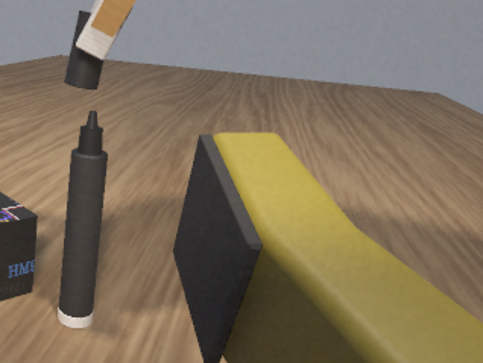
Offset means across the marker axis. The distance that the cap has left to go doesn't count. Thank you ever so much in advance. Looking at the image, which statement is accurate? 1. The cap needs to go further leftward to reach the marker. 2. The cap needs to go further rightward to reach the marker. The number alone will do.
2

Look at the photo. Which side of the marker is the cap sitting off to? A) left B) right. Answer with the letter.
A

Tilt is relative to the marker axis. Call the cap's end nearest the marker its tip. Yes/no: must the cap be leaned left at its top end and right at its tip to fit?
yes

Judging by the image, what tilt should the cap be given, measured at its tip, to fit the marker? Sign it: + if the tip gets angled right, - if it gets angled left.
8°

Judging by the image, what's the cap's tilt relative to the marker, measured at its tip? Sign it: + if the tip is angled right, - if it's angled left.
-8°
